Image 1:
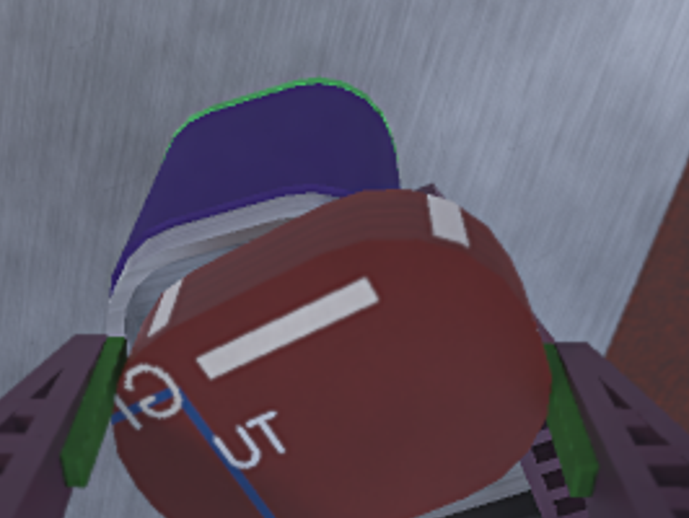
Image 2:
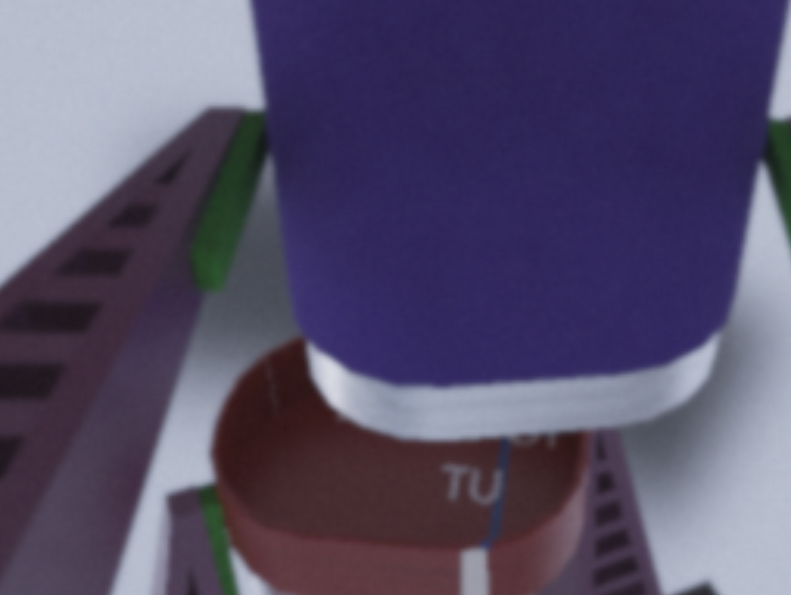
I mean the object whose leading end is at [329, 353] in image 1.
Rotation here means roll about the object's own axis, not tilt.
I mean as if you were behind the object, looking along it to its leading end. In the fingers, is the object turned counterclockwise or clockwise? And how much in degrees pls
29° counterclockwise
